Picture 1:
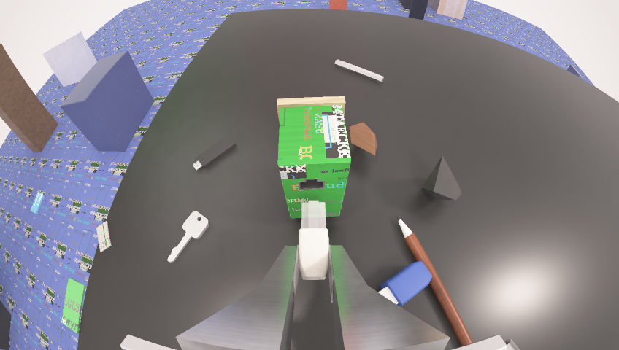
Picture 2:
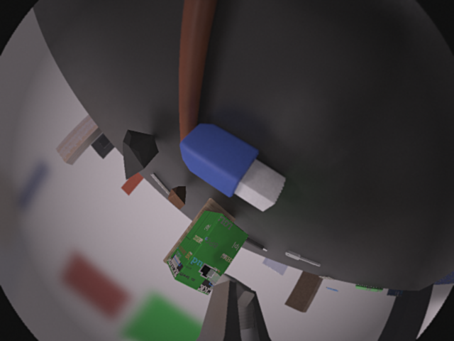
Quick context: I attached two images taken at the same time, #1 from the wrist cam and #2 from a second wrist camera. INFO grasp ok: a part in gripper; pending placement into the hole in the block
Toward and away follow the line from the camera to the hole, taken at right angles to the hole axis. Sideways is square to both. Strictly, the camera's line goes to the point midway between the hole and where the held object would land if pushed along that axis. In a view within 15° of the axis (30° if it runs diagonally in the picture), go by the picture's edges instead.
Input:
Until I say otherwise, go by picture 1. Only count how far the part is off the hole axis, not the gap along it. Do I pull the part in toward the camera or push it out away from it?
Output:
Pull it in toward the camera, 1.3 mm.

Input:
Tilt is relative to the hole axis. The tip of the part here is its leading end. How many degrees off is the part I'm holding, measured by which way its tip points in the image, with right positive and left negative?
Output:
2°

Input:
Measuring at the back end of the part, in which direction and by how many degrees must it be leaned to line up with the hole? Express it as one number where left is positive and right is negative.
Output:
-2°

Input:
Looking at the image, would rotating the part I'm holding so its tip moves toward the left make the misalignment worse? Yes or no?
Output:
No
